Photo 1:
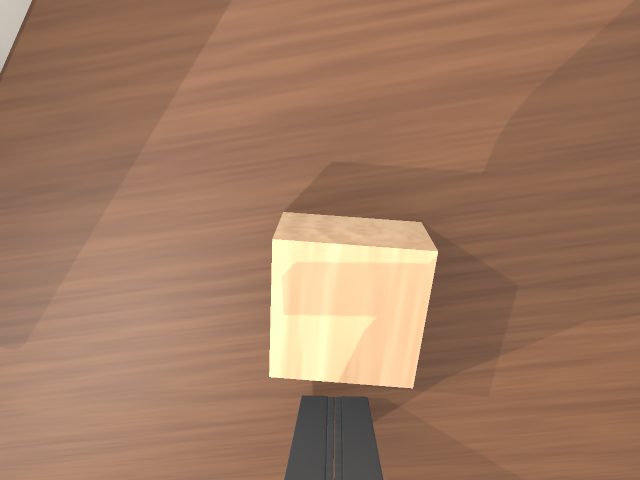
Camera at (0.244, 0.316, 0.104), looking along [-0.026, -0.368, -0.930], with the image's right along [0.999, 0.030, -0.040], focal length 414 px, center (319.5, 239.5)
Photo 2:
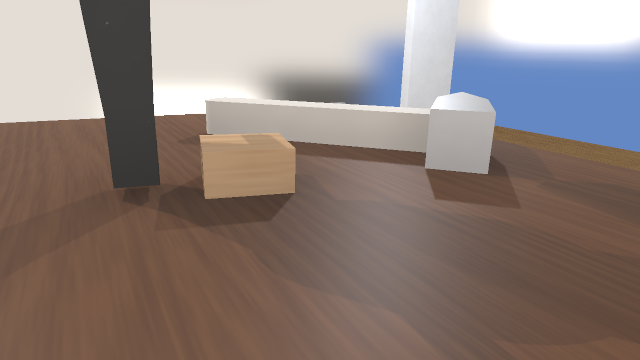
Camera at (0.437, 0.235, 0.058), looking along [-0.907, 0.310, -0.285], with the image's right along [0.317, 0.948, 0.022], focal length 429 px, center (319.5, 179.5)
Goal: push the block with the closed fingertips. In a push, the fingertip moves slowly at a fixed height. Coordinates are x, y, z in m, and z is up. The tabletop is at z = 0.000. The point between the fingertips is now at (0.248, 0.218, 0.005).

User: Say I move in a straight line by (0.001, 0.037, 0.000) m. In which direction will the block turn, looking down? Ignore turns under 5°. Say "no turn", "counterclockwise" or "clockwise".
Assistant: no turn
